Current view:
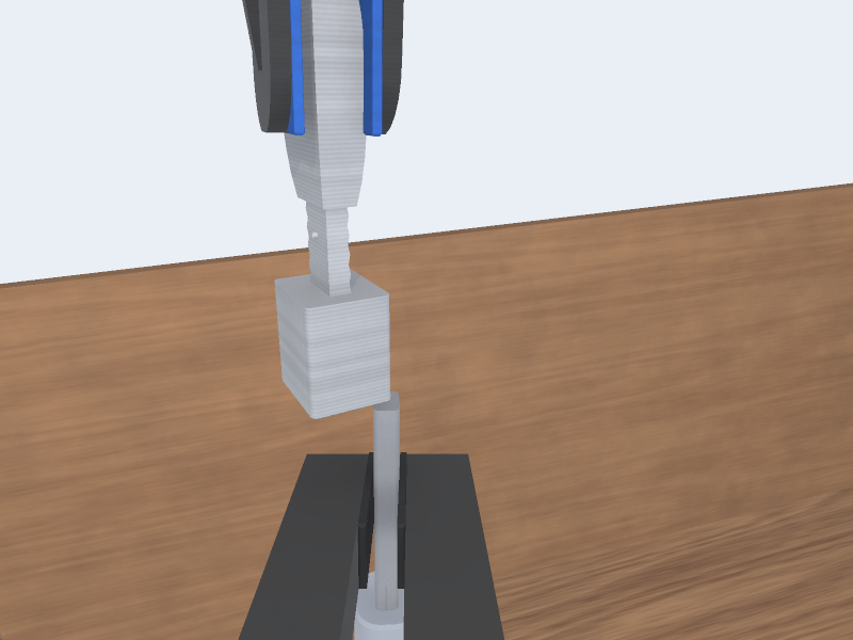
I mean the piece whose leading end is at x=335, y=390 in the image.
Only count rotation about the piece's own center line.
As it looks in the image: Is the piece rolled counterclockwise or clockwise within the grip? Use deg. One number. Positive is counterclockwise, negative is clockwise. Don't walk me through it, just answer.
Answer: 9
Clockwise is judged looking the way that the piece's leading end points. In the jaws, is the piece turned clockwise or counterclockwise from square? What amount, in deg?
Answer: Counterclockwise, 9°
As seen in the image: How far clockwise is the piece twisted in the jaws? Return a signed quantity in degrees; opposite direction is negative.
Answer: -9
